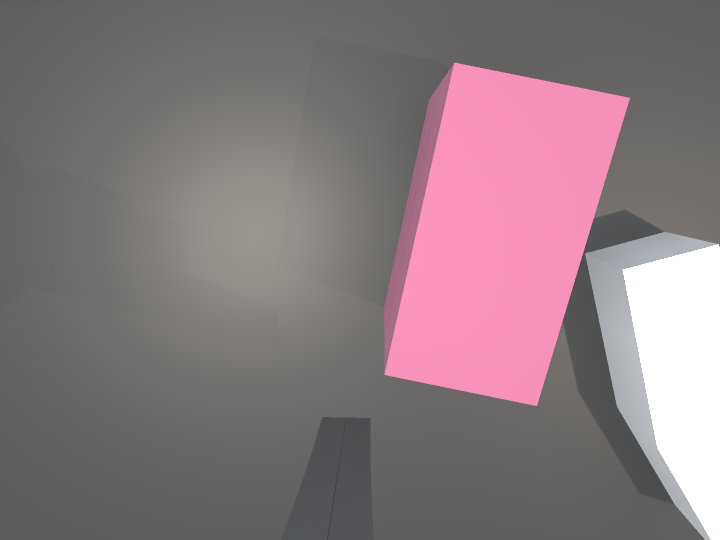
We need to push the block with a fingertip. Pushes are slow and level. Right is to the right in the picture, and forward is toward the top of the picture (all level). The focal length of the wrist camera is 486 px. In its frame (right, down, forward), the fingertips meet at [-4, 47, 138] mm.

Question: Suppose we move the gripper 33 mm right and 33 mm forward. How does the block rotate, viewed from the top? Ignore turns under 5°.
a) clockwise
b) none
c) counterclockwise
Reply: c

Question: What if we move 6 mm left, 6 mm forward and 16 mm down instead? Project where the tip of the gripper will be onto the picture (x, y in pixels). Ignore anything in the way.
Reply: [333, 389]
